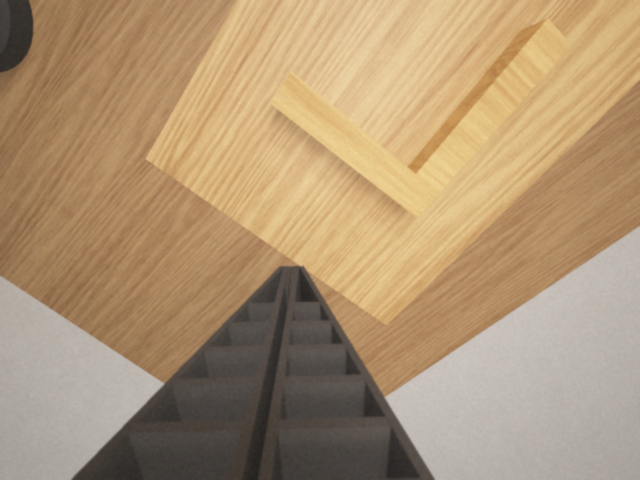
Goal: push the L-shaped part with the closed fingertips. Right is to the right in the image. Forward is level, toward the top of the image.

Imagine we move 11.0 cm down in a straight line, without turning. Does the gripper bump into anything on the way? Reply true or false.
false
